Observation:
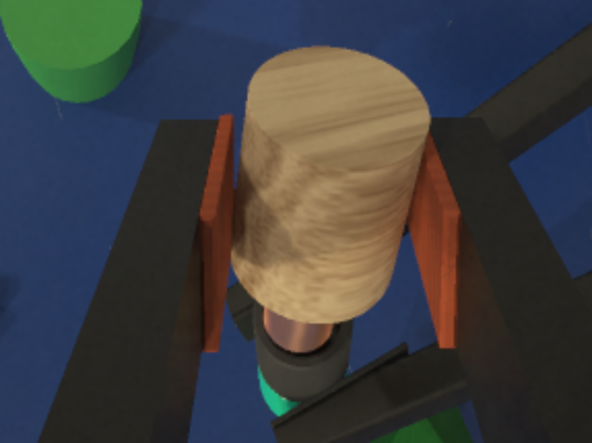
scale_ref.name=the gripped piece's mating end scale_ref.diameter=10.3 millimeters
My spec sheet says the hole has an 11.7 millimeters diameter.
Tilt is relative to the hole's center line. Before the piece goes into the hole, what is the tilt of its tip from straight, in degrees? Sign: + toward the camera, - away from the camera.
+18°
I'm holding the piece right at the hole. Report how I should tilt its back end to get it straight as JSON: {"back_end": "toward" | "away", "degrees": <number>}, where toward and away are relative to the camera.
{"back_end": "toward", "degrees": 18}
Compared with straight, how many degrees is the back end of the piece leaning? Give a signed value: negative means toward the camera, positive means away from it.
+18°
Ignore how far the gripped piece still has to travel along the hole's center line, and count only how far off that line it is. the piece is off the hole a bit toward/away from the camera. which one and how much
toward, 2.3 mm
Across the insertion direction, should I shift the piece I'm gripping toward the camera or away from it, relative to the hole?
I should shift it away from the camera.
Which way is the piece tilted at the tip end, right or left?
Left
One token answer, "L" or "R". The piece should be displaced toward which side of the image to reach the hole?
R
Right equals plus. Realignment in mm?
0.8 mm
